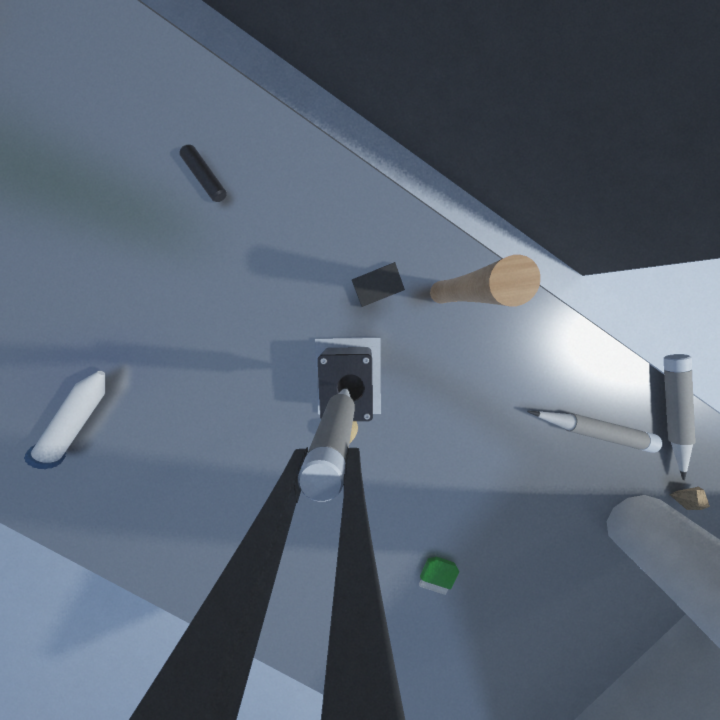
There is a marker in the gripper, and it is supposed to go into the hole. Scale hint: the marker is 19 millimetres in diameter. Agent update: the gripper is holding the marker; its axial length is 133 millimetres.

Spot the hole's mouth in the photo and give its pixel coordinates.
(350, 388)
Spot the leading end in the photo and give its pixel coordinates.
(346, 388)
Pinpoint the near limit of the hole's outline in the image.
(353, 375)
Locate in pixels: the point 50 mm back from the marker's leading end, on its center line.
(340, 409)
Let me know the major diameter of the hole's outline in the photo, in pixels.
26 px
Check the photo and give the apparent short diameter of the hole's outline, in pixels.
25 px
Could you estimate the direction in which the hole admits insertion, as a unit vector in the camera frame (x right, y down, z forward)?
[0.02, -0.18, 0.98]
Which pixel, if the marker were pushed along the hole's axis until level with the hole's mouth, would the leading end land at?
(346, 385)
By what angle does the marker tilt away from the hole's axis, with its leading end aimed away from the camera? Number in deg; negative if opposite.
-1
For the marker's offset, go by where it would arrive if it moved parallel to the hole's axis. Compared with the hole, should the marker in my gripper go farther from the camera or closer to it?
It should go farther from the camera.
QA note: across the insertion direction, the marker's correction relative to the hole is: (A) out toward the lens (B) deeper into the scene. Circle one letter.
B
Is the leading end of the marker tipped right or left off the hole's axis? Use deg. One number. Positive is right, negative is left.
1
